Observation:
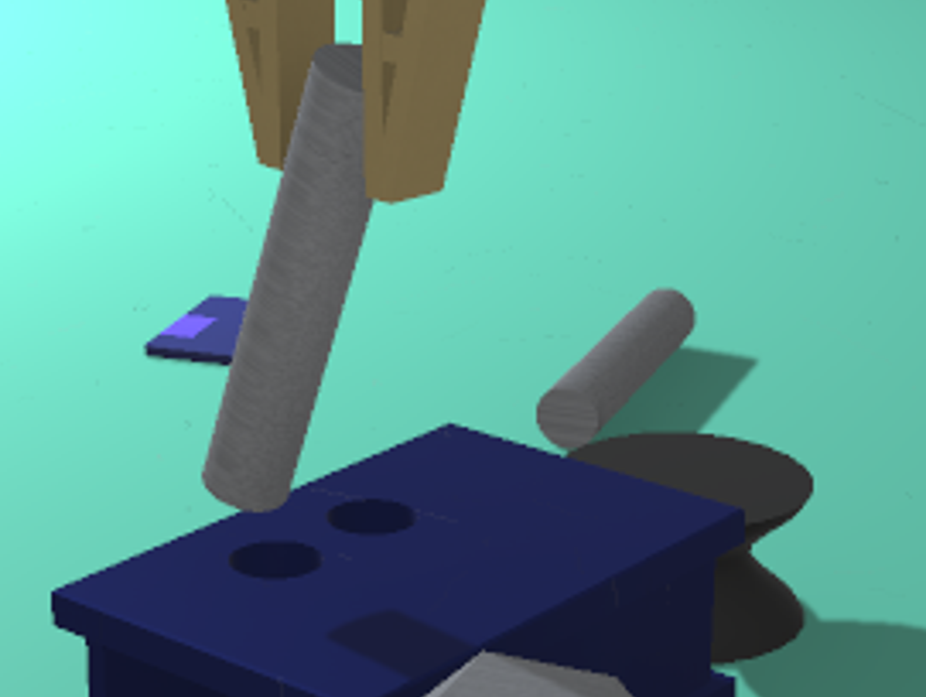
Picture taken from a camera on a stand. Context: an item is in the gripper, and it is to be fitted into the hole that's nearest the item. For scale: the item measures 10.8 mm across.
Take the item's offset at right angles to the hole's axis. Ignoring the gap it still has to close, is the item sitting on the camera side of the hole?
Yes
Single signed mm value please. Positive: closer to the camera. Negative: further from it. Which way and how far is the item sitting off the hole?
2.8
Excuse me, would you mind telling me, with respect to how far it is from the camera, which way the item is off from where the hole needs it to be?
Too near the camera
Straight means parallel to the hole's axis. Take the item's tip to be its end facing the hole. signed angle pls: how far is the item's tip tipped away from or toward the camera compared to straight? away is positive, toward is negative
+16°
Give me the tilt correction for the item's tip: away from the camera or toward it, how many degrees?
Toward the camera, 16°
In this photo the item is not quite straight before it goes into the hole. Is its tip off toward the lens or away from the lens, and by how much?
Away from the lens, 16°
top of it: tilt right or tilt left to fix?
left
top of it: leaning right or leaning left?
right
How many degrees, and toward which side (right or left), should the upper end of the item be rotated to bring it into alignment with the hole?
13° to the left
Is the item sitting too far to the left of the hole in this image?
Yes
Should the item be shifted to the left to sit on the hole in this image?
No
